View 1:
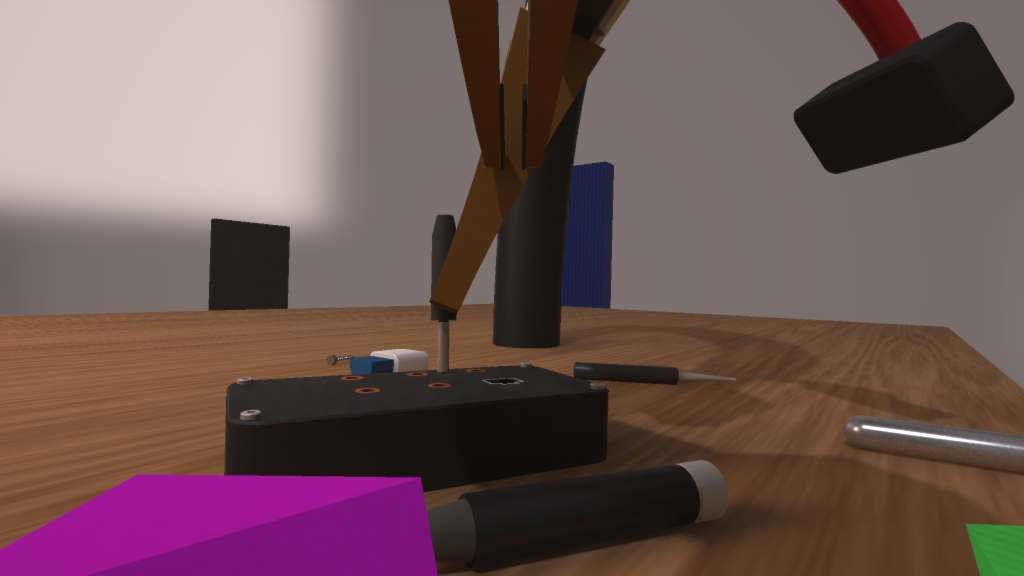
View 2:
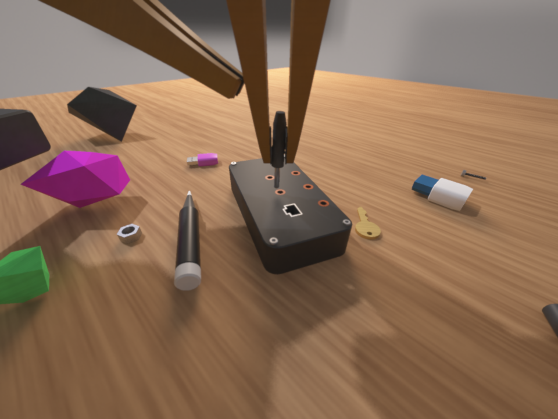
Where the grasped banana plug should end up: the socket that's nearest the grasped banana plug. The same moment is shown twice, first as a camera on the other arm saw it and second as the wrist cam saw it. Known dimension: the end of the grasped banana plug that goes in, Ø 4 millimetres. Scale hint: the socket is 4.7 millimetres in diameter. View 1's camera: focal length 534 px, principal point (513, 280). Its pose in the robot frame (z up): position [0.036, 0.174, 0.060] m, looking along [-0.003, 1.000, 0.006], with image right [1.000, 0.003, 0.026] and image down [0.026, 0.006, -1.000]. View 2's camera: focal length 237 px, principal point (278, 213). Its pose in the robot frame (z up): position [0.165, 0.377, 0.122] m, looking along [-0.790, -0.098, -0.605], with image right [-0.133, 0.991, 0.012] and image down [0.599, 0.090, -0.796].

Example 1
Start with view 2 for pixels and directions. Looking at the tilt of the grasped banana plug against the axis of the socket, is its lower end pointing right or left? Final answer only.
Left
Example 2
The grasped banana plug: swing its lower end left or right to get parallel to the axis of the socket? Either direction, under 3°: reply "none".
none
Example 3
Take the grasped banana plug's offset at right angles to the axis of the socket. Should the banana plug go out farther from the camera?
Yes
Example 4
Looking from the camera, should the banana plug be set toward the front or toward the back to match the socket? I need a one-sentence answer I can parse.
It should be set toward the back.
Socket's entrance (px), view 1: (439, 385)
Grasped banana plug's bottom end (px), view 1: (442, 373)
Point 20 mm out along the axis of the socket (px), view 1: (441, 327)
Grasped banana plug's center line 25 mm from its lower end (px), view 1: (444, 299)
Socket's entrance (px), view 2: (280, 192)
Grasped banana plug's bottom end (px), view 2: (276, 187)
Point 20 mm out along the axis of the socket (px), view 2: (280, 168)
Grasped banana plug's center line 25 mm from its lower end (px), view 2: (278, 156)
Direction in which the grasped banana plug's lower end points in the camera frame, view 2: [-0.05, 0.80, 0.59]
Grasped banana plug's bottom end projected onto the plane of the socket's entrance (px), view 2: (276, 192)
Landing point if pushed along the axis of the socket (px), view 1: (442, 387)
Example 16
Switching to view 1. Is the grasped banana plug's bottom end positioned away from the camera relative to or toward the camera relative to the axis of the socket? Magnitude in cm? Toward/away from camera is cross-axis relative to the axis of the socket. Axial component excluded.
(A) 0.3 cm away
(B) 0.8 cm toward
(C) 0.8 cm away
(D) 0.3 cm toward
D
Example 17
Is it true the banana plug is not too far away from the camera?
Yes
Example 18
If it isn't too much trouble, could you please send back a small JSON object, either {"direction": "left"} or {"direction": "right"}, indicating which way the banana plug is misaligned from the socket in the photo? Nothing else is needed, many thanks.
{"direction": "right"}
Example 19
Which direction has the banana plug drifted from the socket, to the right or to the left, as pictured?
It has drifted to the right.
